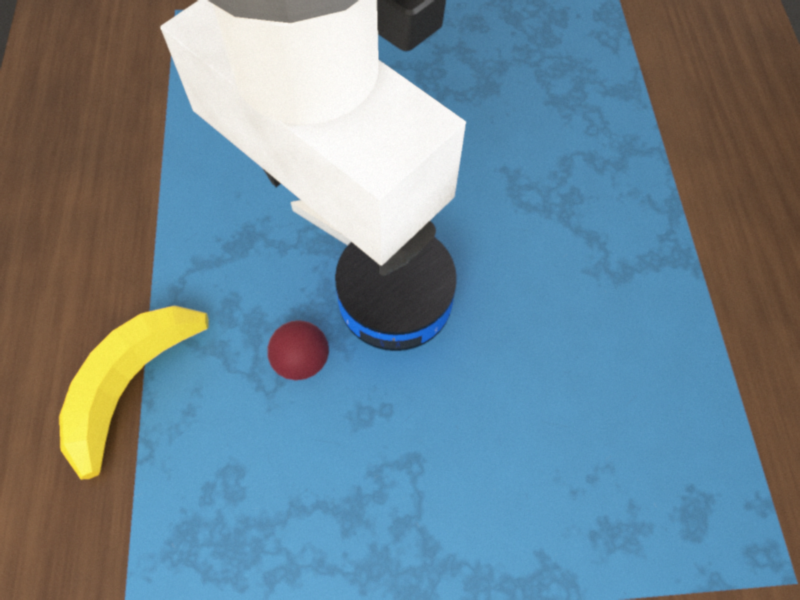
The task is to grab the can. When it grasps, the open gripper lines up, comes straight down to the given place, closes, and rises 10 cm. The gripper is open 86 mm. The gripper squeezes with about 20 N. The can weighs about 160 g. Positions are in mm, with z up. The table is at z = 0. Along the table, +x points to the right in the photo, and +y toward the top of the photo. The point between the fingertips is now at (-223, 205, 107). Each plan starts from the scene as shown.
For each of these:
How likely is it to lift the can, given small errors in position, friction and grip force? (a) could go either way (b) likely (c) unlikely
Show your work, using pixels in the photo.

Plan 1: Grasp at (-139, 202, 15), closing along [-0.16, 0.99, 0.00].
Open fingertips: (445, 244) and (469, 350)
Their height above the table: 15 mm
Way in: clear.
The fingers overlap it by 20 mm from their tips.
They meet a corner or a slope.
That's too steep for friction to hold.
Answer: c

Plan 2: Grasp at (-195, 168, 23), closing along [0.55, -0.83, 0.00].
Open fingertips: (347, 287) and (414, 384)
Their height above the table: 23 mm
Way in: a finger hits the can at (340, 283).
Answer: c
